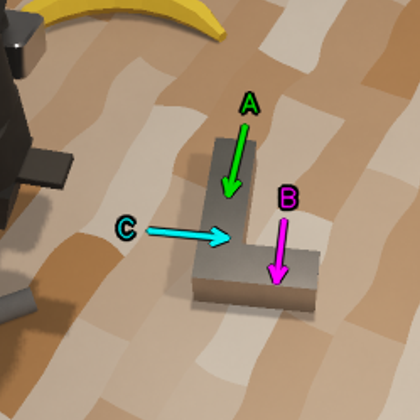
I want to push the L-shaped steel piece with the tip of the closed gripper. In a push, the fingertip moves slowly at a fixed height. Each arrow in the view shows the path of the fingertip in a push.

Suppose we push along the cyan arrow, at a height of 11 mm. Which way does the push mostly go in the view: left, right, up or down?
right

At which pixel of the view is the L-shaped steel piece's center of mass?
[241, 236]

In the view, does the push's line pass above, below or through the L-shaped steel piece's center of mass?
Through it

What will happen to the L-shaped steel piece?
It slides along with almost no turn.
